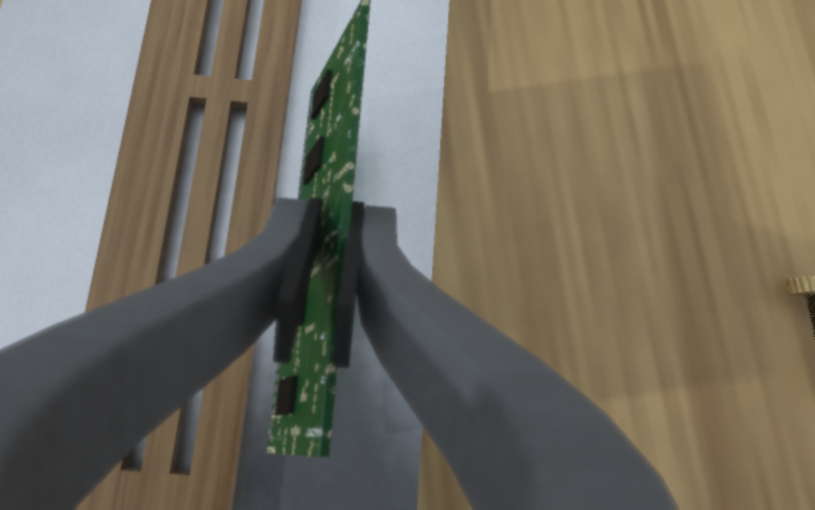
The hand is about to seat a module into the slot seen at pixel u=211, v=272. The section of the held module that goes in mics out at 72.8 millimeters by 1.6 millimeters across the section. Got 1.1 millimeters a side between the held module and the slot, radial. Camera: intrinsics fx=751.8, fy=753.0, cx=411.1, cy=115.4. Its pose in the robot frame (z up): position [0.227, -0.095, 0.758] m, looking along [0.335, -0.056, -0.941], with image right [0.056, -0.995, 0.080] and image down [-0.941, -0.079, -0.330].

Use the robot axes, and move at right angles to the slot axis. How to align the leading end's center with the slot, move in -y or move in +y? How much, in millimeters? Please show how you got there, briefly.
Move right ≈ -16.9 mm, along [0.06, -1.00, 0.00]
Move down in the image ≈ 3.0 mm, along [-1.00, -0.06, 0.00]
y: -16.9 × -1.0 + 3.0 × -0.06 = 16.7 mm
Final answer: +y, 16.7 mm
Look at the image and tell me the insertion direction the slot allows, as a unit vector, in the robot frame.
[0.00, 0.00, -1.00]
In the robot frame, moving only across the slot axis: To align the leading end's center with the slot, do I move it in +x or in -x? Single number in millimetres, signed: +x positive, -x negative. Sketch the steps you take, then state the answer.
Move right ≈ -16.9 mm, along [0.06, -1.00, 0.00]
Move down in the image ≈ 3.0 mm, along [-1.00, -0.06, 0.00]
x: -16.9 × 0.06 + 3.0 × -1.0 = -4.0 mm
Final answer: -4.0
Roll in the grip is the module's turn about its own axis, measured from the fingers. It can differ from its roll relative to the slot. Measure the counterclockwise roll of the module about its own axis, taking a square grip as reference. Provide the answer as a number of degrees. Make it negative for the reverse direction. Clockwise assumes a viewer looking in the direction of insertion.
1
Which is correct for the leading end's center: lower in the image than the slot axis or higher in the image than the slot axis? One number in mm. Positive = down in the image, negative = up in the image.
-3.0
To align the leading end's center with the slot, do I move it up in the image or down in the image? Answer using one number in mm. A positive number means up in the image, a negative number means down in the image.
-3.0
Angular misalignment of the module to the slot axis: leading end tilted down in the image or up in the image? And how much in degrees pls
Down, 4°
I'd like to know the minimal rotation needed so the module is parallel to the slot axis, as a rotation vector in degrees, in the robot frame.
[-15, -5, 0]
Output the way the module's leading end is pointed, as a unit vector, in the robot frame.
[-0.08, 0.26, -0.96]
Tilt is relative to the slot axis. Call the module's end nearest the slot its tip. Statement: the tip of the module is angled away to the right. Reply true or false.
false
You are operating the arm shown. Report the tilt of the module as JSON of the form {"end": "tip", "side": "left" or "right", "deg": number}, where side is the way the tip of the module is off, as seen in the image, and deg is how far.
{"end": "tip", "side": "left", "deg": 15}
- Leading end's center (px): [294, 254]
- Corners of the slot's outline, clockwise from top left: [230, 100], [248, 102], [189, 475], [169, 473]
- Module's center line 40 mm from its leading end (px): [346, 199]
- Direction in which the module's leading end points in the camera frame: [-0.34, 0.37, 0.86]
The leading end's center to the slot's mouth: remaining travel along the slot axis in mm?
Can't tell exactly when looking along the axis: probably 0 to 15 mm. A side view would help.
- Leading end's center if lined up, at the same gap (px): [207, 269]
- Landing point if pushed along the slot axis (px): [295, 258]
